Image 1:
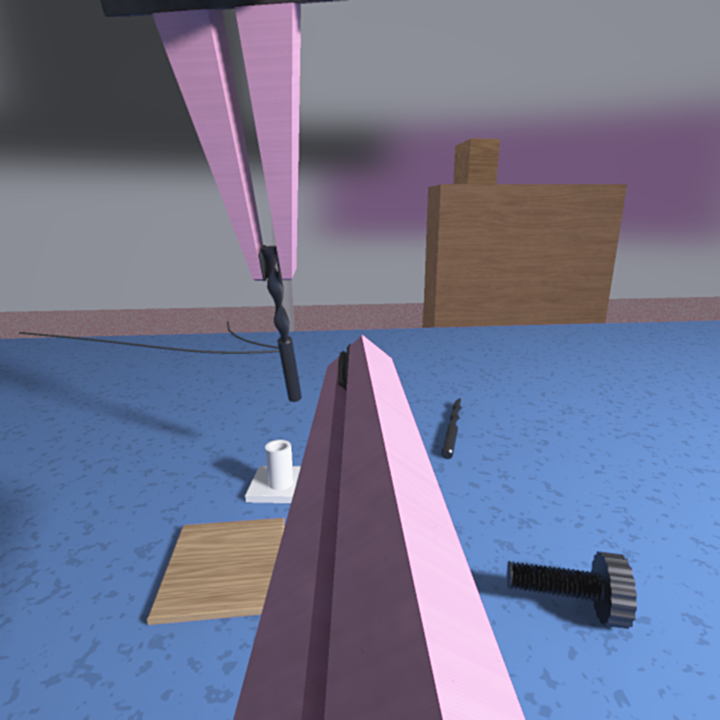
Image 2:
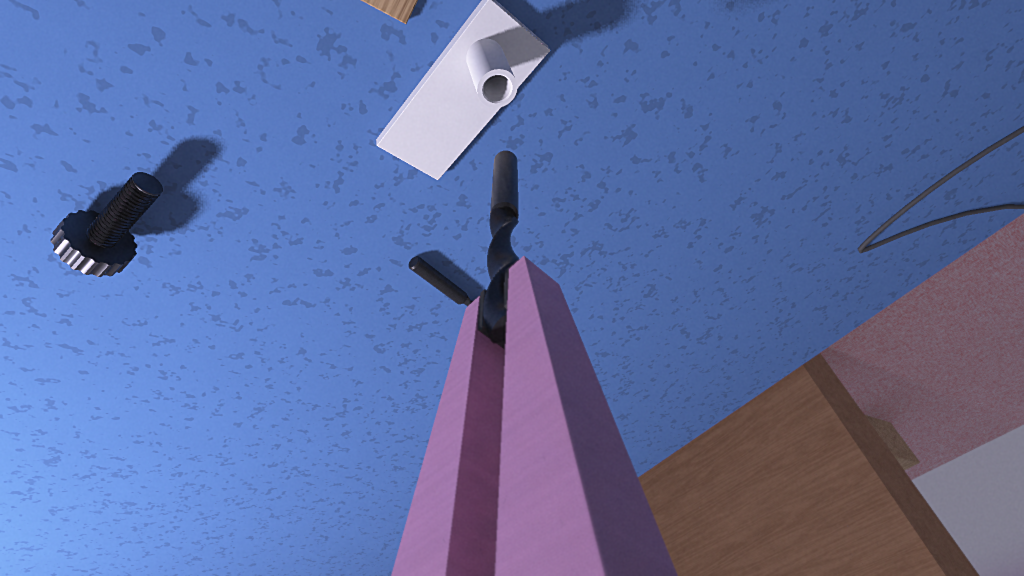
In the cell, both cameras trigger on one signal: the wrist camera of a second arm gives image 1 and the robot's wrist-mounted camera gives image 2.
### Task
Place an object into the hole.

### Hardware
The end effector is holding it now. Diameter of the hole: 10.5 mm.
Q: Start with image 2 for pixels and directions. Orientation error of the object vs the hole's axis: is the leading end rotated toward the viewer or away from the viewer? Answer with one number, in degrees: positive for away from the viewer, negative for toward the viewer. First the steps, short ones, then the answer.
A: Leading end at (505, 161)
50 mm back along its center line: (504, 227)
If it were straight, that would be at (539, 257)
The difference has a component of 35.3 px toward the viewer
At about 2.49 px/mm, that's 35.3 / 2.49 = 14.2 mm
Its back end leans asin(14.2 / 50) = 16° that way, so its leading end points away from the viewer
So: 16
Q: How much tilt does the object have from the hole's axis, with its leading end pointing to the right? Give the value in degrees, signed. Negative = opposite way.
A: 7
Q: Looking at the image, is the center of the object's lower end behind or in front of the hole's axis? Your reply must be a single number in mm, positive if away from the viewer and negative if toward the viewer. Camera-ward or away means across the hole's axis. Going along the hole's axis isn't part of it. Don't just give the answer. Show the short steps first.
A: Image 2: leading end at (505, 161), hole at (497, 89)
Image 1: leading end at (295, 398), hole at (278, 446)
Let g be the gap along the axis, d the offset away from image 2's camera, and s the offset to the right in image 2
s ≈ -6.2 mm
In image 2 it looks 23.3 mm out along the axis: 0.5 g + 0.87 d + 0.02 s = 23.3
In image 1 it looks 27.0 mm out along the axis: 0.88 g + 0.34 d + 0.33 s = 27.0
Solving: g = 29.1 mm, d = 10.2 mm
So: 10.2
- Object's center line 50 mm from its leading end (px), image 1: (282, 328)
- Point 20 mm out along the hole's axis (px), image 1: (276, 416)
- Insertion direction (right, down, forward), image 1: [0.01, 0.95, 0.30]
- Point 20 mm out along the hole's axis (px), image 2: (508, 116)
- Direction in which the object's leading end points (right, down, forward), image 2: [0.00, -0.56, 0.83]
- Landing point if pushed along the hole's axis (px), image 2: (490, 118)
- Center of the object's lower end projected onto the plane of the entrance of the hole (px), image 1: (297, 441)
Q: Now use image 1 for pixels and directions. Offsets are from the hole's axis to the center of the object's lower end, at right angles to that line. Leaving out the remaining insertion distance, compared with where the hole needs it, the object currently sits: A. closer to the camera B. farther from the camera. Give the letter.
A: B
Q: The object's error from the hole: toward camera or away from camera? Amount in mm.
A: Away from camera, 3.4 mm.
